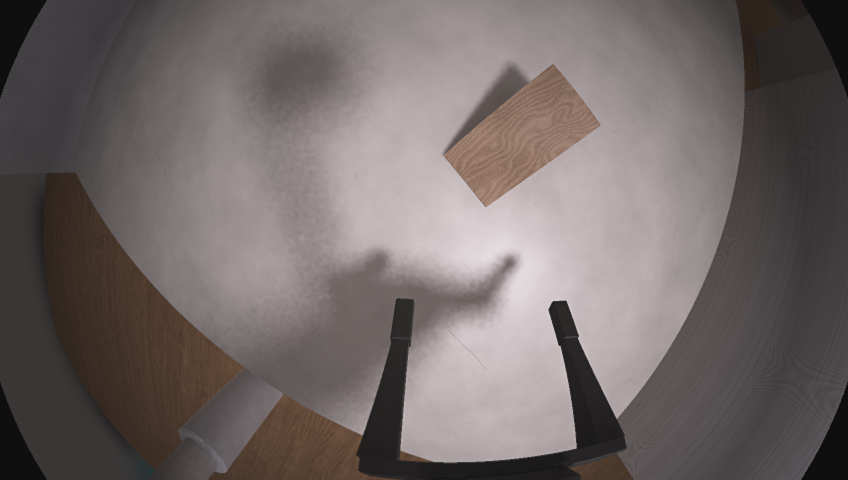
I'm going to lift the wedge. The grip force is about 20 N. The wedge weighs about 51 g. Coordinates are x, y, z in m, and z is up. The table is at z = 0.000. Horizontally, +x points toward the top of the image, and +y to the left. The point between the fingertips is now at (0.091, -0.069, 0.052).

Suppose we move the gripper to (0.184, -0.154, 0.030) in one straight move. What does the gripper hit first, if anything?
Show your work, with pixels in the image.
Path of the gripper's tip: (485, 305) to (609, 141)
Height above the table: 0.052 m to 0.030 m
After 0.119 m, a finger hits the wedge at (552, 145).
Answer: The wedge

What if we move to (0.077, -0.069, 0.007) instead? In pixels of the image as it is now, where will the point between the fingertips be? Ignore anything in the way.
(472, 301)

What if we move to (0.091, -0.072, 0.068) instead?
(496, 318)
